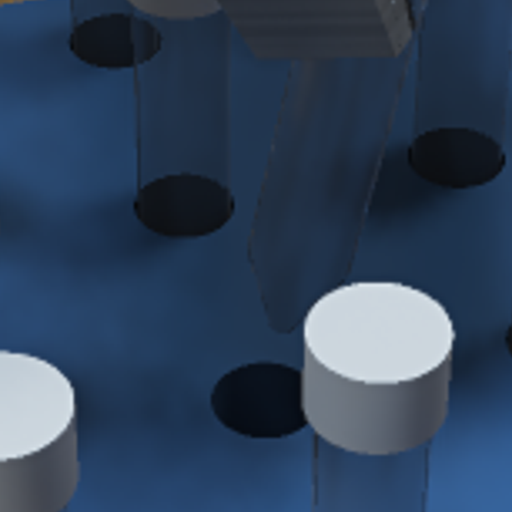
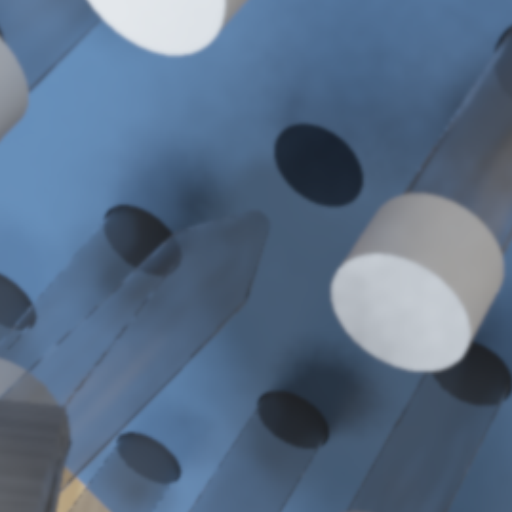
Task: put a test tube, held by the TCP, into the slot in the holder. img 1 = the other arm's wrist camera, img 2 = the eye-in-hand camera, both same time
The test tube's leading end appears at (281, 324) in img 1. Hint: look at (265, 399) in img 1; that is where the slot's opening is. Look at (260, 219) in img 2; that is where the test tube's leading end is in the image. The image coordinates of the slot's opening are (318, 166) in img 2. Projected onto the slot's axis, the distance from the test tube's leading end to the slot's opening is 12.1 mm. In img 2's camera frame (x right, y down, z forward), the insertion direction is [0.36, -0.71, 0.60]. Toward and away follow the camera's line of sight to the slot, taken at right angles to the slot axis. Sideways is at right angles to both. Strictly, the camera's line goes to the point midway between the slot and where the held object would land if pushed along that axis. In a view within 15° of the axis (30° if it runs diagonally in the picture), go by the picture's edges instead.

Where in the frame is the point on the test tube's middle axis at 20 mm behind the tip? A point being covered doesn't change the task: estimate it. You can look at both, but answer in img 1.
(318, 184)
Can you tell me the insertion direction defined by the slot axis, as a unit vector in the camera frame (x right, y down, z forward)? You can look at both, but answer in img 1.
[-0.02, 0.74, 0.68]
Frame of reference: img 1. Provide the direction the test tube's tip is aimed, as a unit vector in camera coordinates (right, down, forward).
[-0.19, 0.71, 0.68]
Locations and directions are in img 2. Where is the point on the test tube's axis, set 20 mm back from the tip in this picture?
(154, 323)
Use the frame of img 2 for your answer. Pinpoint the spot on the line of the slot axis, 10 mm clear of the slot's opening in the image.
(283, 214)
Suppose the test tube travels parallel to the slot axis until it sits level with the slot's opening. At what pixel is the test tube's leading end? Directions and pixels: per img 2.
(304, 160)
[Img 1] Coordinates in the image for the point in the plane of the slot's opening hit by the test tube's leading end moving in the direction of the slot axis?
(280, 405)
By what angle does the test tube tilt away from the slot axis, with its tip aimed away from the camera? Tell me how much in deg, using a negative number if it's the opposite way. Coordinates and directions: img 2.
-7
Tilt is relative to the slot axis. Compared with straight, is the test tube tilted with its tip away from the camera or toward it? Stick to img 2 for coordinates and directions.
It's tilted with its tip toward the camera.
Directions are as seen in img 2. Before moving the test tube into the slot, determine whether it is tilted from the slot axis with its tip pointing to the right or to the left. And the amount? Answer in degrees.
right, 7°
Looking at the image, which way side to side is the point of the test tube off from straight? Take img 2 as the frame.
Right
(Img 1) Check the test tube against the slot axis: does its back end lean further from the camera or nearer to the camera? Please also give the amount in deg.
nearer, 1°
